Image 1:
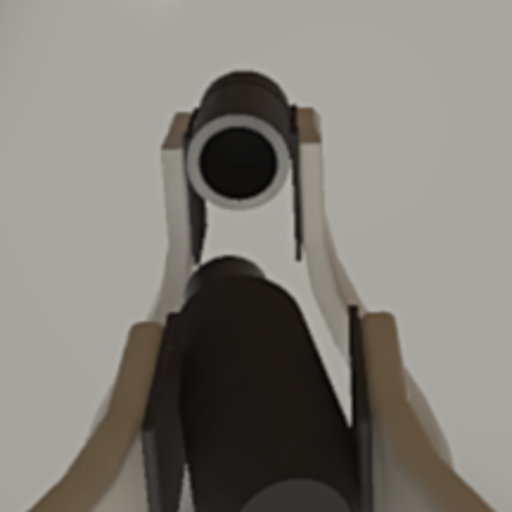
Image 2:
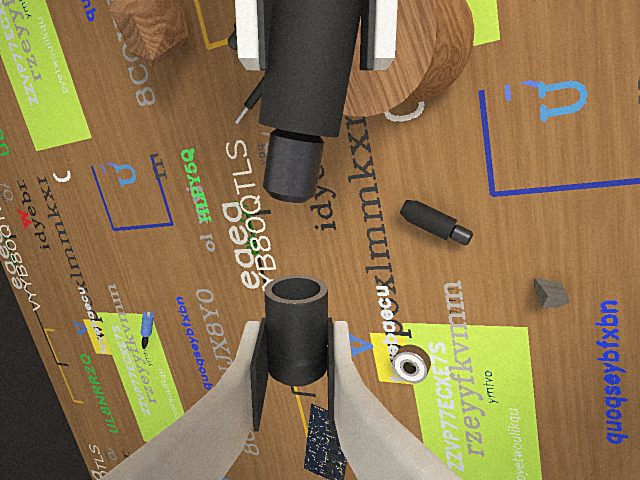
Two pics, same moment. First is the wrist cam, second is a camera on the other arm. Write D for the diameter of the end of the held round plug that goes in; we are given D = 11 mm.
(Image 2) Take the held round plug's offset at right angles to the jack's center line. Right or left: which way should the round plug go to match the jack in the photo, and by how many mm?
Right, 1 mm
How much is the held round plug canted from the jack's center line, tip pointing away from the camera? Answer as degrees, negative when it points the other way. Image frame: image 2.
-3
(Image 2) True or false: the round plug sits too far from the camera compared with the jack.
False
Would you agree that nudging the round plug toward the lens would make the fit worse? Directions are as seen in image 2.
Yes
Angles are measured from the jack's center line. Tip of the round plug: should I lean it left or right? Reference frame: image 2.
Right.
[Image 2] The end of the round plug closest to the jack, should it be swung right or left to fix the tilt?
It should be swung right.
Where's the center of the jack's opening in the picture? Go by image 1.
[238, 163]
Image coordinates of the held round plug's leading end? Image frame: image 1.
[225, 290]
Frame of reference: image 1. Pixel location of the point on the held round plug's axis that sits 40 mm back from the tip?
[272, 461]
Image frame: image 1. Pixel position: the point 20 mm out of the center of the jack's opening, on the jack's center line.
[231, 220]
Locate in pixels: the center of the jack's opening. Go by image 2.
[296, 288]
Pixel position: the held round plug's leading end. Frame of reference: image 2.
[287, 197]
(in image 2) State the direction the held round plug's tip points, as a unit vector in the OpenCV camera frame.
[-0.17, 0.94, 0.29]
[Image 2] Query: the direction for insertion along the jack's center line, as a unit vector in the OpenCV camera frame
[0.00, 0.93, 0.36]
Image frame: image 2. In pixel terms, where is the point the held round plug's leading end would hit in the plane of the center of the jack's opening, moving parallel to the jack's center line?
[290, 303]
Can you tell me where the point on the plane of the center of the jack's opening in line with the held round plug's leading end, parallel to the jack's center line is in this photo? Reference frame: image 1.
[235, 211]
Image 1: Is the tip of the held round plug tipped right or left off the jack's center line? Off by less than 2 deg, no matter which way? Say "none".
left
